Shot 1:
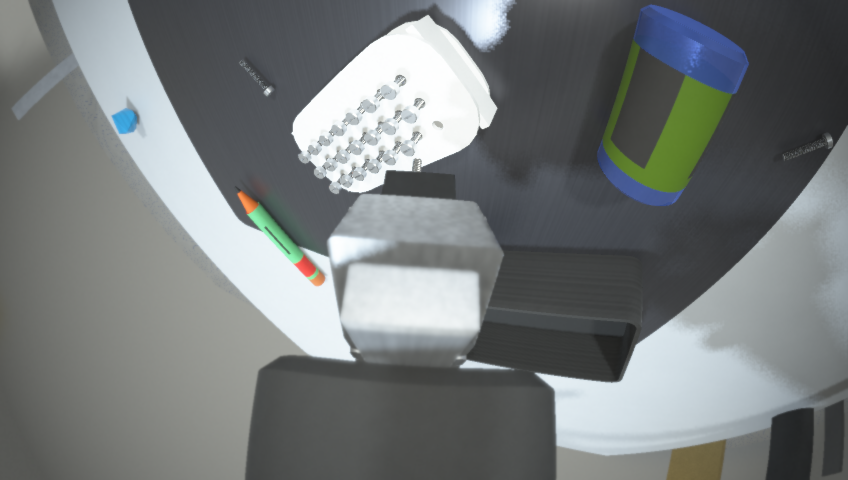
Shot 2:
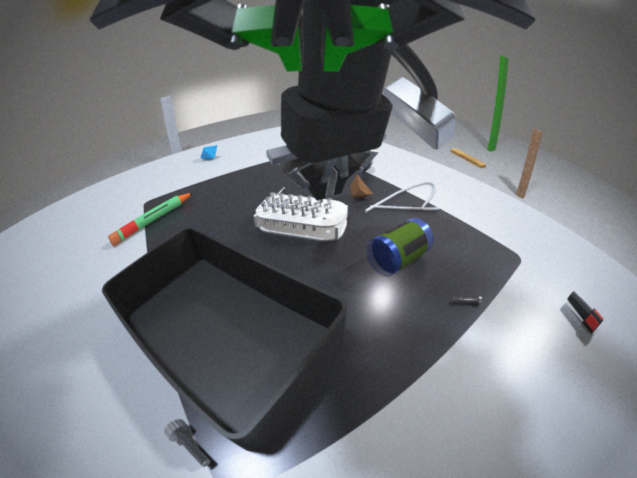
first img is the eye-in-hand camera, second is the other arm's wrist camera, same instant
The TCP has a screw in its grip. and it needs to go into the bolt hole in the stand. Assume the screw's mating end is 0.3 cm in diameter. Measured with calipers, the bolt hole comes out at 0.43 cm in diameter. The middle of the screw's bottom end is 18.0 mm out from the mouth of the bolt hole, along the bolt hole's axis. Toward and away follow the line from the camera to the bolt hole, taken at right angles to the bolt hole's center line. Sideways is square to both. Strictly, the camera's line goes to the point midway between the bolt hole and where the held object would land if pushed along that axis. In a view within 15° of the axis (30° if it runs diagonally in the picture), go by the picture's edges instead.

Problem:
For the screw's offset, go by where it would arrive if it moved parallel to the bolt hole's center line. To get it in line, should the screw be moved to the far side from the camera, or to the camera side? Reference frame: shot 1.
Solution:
To the camera side, 2.1 mm.

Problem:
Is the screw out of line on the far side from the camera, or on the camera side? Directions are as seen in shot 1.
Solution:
On the far side from the camera, 2.1 mm.
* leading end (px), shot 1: (417, 160)
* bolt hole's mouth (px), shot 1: (437, 125)
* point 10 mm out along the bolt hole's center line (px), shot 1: (427, 141)
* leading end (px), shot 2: (321, 202)
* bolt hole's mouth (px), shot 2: (324, 218)
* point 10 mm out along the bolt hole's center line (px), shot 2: (323, 209)
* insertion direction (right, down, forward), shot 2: [0.04, 0.80, 0.59]
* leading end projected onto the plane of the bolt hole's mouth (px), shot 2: (322, 219)
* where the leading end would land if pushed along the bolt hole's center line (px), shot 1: (436, 130)

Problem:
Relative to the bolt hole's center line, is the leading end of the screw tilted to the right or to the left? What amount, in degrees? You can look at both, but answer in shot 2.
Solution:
Can't tell exactly from this view: probably between 20° left and 14° right. I'd look again from closer, or from another side.

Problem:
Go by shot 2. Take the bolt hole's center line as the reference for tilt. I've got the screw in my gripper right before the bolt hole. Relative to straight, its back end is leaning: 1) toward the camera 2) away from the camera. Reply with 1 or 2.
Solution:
1
